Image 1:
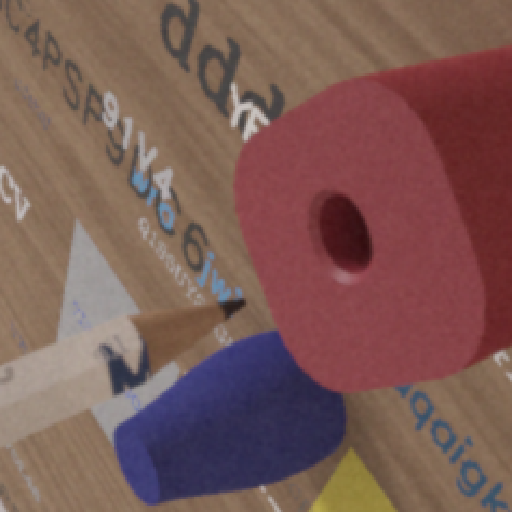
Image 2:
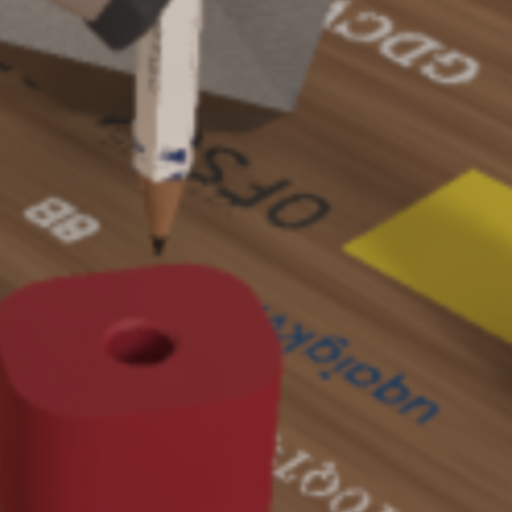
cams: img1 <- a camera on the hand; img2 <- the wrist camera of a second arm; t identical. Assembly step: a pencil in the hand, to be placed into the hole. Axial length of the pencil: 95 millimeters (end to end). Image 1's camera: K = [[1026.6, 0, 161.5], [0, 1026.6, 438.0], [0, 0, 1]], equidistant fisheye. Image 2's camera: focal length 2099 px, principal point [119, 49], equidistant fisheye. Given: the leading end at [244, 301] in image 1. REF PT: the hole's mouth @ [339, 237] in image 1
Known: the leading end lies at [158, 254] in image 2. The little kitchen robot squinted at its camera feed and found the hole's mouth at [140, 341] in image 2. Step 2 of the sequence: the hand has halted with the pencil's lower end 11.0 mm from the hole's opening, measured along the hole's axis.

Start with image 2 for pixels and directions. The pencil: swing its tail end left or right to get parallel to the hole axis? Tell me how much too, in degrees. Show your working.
Leading end at [158, 254]
30 mm back along its center line: [168, 34]
If it were straight, that would be at [165, 39]
The difference has a component of 3.4 px right
At about 8.71 px/mm, that's 3.4 / 8.71 = 0.4 mm
Its tail end leans asin(0.4 / 30) = 1° that way, so its leading end points left
=> 1° left

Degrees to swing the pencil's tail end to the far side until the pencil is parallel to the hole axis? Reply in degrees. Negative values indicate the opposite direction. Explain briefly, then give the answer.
If it were straight, the pencil would be seen about 55° from end-on
It's seen about 57° from end-on
Its tail end leans 57 - 55 = 2° to the far side, so its leading end points to the near side
=> -2

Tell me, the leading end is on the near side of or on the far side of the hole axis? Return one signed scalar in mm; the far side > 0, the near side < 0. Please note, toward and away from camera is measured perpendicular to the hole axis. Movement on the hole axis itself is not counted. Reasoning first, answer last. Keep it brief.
Image 2: leading end at [158, 254], hole at [140, 341]
Image 1: leading end at [244, 301], hole at [339, 237]
Let g be the gap along the axis, d the offset away from image 2's camera, and s the offset to the right in image 2
s ≈ 1.8 mm
In image 2 it looks 10.7 mm out along the axis: 0.79 g + 0.61 d = 10.7
In image 1 it looks 2.8 mm across the axis (down is positive): 0.97 d - 0.24 s = 2.8
Solving: g = 11.0 mm, d = 3.3 mm
=> 3.3
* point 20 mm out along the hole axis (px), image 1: [164, 298]
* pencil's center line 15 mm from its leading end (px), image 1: [106, 360]
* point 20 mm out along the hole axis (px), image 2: [144, 207]
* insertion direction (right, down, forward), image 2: [-0.02, 0.87, 0.49]
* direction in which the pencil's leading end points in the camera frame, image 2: [-0.03, 0.89, 0.46]
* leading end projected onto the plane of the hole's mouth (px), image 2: [155, 325]
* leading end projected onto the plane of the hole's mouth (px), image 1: [334, 268]

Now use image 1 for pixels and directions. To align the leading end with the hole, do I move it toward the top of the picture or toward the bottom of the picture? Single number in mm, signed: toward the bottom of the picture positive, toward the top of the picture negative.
-2.8

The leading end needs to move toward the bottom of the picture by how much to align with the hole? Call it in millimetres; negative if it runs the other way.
-2.8
